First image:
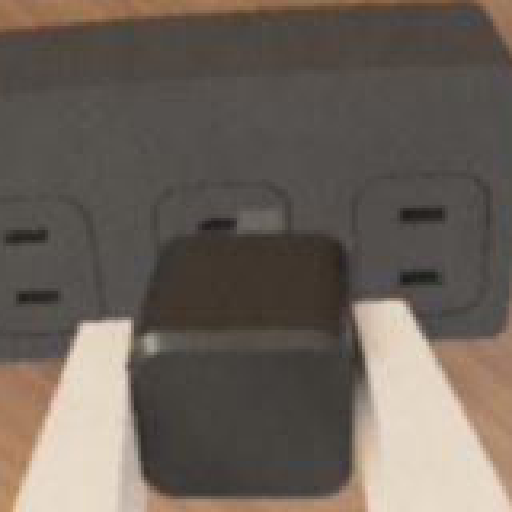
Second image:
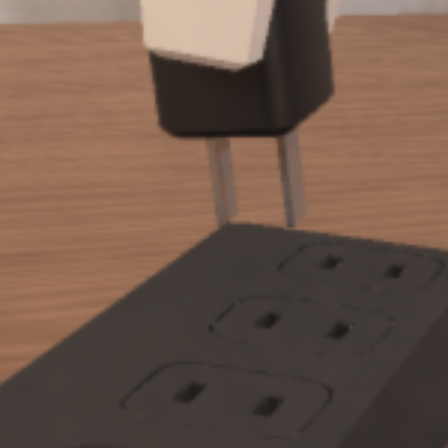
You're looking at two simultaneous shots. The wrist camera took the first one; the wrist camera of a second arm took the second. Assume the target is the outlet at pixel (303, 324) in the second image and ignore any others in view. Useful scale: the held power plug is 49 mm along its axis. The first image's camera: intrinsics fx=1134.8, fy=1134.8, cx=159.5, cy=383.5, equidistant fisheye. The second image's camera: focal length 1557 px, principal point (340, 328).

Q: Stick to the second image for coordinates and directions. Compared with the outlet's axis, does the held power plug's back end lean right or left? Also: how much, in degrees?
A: 8° left
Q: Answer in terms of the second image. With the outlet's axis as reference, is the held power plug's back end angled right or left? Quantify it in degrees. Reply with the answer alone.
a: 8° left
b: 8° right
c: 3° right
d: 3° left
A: a
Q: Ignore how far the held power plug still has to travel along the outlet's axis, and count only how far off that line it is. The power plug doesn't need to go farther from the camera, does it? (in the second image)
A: No, it doesn't.
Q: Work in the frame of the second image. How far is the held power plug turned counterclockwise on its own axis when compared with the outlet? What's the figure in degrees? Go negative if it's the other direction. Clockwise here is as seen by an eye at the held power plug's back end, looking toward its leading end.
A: 0
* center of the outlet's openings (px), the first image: (225, 257)
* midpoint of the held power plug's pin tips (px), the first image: (262, 251)
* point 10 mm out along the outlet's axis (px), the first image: (225, 289)
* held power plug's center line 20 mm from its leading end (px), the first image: (255, 312)
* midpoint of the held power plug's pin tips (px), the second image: (262, 221)
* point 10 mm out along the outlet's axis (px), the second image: (305, 268)
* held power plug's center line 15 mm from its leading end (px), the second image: (252, 136)
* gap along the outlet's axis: 0.0151 m
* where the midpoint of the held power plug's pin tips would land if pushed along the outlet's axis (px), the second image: (260, 303)
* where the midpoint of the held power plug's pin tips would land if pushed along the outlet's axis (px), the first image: (260, 203)
